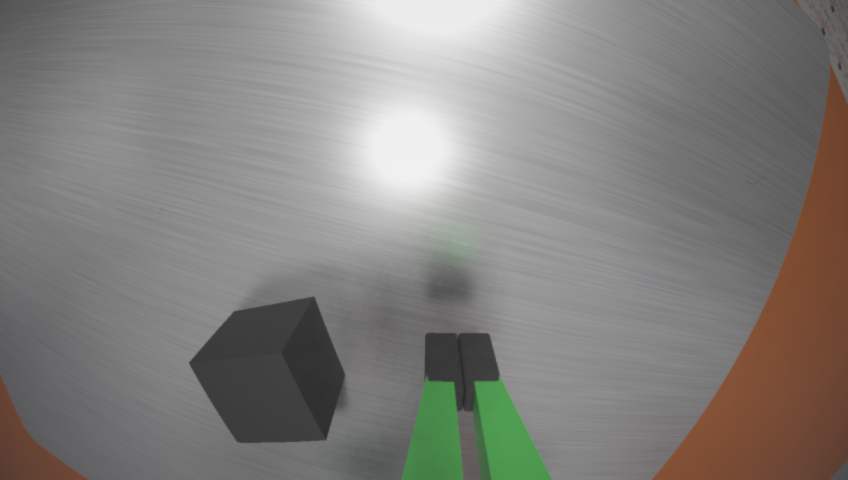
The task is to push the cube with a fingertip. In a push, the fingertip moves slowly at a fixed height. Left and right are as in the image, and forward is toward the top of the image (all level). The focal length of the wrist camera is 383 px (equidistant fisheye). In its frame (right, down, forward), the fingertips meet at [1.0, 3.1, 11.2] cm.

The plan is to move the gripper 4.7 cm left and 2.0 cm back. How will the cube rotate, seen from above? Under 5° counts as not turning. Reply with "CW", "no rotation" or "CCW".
CW
